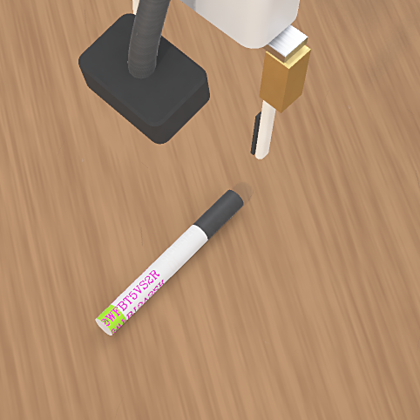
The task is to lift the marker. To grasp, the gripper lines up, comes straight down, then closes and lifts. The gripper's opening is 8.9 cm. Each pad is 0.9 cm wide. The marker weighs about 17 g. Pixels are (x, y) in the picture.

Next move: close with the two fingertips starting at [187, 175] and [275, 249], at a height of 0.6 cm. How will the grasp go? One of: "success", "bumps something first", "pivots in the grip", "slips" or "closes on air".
success
